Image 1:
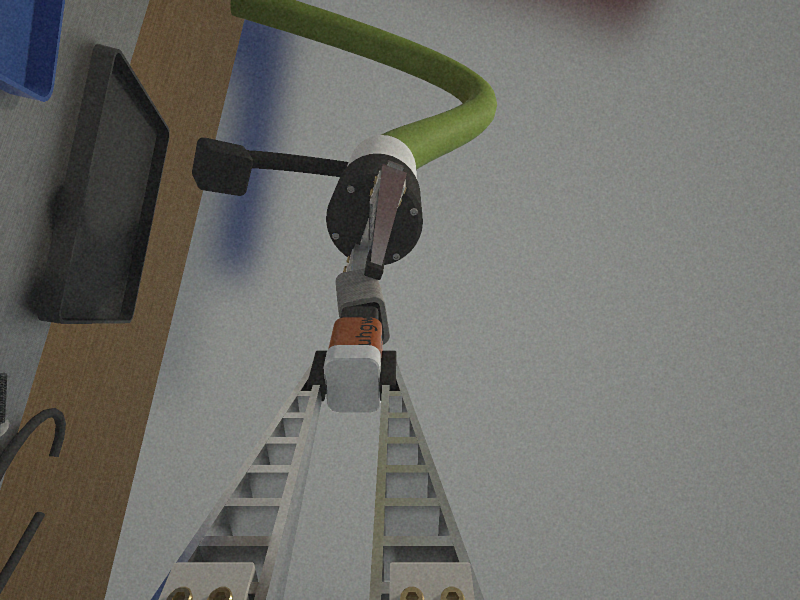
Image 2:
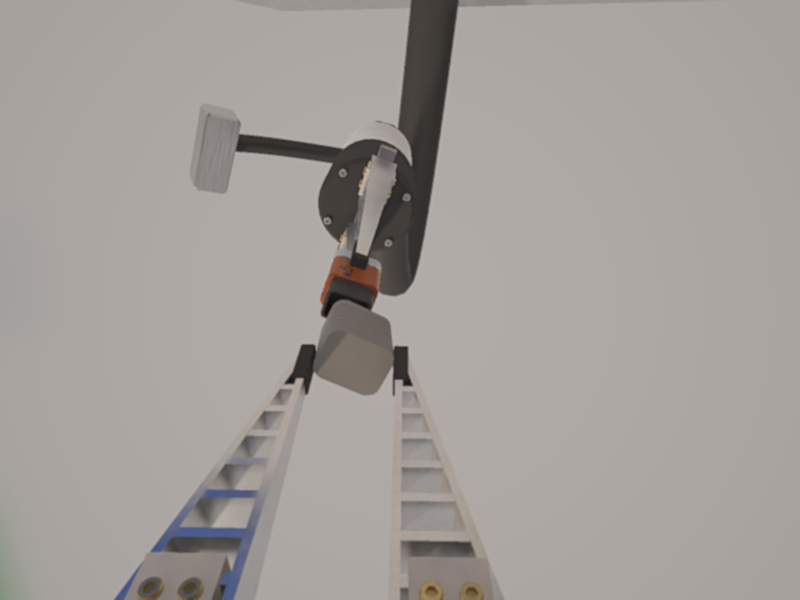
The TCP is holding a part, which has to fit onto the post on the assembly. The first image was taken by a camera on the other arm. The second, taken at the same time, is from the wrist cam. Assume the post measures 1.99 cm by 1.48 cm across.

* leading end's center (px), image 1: [364, 324]
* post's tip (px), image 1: [360, 327]
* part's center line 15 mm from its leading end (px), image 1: [361, 307]
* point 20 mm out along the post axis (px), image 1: [364, 303]
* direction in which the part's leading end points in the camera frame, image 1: [0.16, 0.48, -0.86]
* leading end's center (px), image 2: [356, 329]
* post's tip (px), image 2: [346, 309]
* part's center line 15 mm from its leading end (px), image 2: [354, 345]
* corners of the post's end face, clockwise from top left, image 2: [328, 288], [374, 303], [362, 330], [318, 316]
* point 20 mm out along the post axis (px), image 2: [340, 335]
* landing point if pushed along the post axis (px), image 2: [358, 315]
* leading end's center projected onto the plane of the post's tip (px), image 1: [362, 339]

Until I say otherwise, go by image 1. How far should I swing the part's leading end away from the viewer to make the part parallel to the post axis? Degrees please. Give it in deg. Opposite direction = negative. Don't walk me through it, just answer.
2

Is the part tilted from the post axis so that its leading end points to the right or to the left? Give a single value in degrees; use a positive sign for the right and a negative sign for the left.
9

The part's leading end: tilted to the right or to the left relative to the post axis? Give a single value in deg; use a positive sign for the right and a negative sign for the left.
9

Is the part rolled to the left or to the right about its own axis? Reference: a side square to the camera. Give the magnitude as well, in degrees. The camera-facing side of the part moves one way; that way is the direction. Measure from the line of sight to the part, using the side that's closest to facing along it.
0 degrees

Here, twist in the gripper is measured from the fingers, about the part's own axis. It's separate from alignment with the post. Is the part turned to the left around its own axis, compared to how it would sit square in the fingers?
yes

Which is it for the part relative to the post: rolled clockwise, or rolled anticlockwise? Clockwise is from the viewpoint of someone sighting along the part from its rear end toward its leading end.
clockwise

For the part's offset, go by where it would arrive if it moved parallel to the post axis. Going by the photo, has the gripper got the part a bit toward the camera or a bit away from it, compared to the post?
A bit away from the camera, 5.5 mm.

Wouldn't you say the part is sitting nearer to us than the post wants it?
No

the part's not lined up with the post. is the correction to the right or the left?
to the left

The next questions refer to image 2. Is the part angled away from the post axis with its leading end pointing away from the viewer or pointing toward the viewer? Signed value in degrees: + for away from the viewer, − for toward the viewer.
9

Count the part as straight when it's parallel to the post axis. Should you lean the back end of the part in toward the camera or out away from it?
away
